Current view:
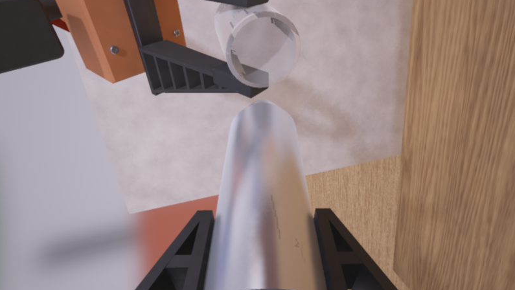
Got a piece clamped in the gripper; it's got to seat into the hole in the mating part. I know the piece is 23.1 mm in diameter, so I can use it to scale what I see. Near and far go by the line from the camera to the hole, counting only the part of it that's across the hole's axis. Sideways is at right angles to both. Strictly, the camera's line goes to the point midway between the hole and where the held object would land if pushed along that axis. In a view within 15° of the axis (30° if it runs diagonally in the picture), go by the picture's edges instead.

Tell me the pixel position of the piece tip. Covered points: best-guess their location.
(262, 111)

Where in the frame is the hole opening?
(264, 53)

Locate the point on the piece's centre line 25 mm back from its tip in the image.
(263, 154)

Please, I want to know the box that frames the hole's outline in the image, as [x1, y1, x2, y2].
[231, 17, 296, 83]

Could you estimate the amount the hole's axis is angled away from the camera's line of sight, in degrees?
24

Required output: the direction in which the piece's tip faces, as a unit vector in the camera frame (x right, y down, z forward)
[-0.02, -0.59, 0.81]

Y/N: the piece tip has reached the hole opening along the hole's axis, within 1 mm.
No

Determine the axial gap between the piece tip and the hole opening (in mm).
14

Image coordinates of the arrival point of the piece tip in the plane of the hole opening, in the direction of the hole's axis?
(254, 94)

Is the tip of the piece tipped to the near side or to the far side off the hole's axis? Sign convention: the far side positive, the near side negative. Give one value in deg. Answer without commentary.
7

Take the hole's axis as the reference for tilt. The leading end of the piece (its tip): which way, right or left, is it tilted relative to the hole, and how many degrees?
Right, 12°

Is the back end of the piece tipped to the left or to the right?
left

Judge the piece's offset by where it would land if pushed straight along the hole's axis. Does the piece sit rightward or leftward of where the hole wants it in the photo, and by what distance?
Leftward, 12 mm

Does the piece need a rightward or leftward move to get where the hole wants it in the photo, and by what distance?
Rightward, 12 mm

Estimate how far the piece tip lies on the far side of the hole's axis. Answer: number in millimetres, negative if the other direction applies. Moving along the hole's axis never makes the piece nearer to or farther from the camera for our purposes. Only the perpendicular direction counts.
14

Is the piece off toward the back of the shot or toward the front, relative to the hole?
Toward the back

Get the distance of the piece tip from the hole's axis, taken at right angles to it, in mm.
19
